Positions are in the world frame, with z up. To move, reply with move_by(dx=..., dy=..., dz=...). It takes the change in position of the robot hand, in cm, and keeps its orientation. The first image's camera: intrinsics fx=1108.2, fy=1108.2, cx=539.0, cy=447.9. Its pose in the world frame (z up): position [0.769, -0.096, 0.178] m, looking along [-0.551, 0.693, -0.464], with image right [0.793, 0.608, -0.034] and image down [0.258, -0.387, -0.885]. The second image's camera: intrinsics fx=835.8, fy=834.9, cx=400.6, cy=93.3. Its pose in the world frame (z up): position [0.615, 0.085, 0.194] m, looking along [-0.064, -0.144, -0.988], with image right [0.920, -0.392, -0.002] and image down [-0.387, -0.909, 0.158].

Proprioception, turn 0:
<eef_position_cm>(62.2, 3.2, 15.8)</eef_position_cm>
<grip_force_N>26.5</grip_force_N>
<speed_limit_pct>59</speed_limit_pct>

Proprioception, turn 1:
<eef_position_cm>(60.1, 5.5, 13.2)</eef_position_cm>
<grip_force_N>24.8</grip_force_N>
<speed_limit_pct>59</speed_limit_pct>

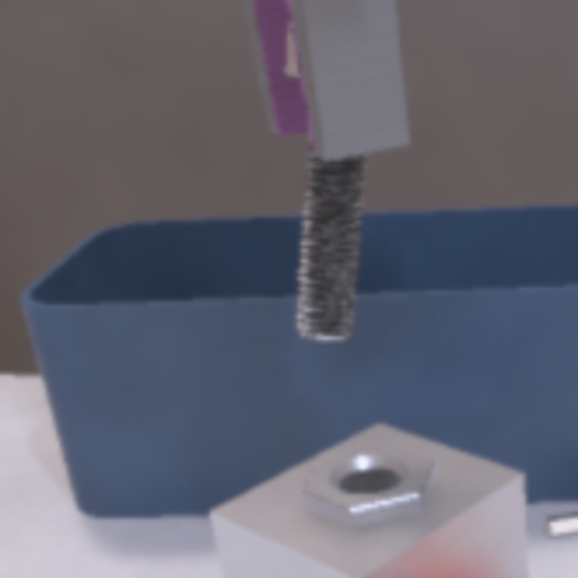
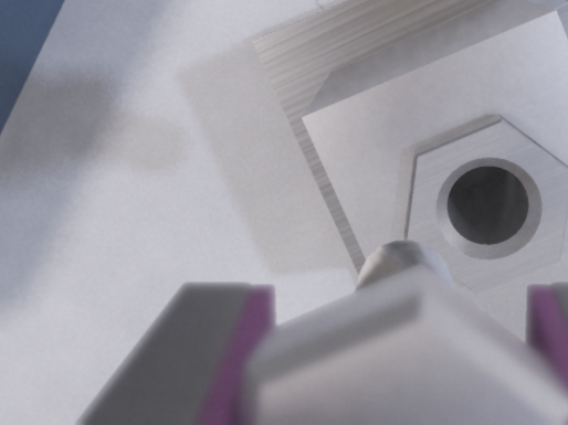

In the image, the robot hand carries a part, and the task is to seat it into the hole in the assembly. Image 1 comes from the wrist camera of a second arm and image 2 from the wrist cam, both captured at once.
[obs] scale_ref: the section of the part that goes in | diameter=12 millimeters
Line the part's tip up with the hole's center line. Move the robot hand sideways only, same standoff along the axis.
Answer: move_by(dx=1.3, dy=-0.4, dz=0.0)
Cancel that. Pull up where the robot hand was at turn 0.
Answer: (62.2, 3.2, 15.8)
